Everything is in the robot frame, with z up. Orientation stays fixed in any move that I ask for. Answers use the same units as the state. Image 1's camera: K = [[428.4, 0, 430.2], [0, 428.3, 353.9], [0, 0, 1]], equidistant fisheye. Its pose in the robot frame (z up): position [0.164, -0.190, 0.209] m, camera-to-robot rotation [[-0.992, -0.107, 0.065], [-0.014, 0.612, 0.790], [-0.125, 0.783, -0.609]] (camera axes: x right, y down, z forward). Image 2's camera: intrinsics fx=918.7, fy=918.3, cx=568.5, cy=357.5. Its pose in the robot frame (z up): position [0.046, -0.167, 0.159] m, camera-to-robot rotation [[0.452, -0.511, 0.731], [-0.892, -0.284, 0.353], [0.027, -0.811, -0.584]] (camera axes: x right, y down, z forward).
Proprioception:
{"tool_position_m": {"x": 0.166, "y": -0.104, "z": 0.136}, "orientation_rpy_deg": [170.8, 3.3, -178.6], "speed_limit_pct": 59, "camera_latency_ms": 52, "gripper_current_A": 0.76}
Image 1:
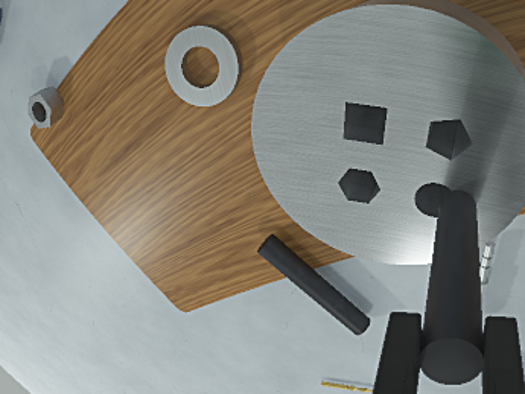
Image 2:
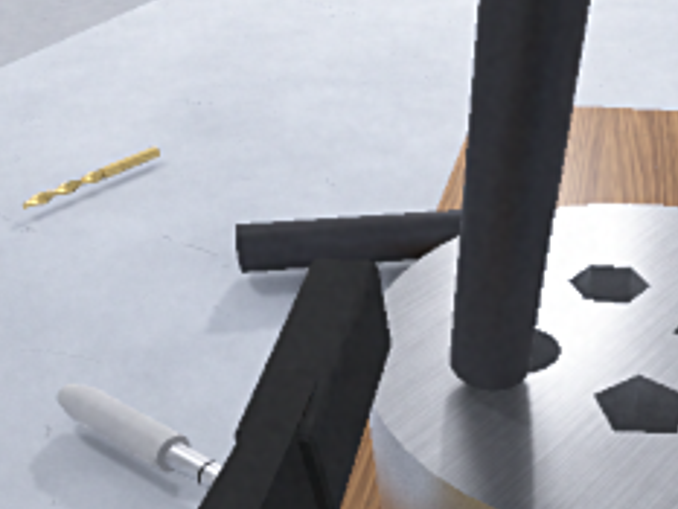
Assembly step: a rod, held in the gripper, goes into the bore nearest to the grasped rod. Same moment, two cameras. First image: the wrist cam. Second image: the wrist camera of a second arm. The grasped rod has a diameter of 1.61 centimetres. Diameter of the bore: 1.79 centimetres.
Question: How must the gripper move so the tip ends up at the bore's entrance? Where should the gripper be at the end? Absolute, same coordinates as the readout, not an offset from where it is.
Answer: {"x": 0.176, "y": -0.105, "z": 0.133}

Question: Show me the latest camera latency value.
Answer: 52 ms
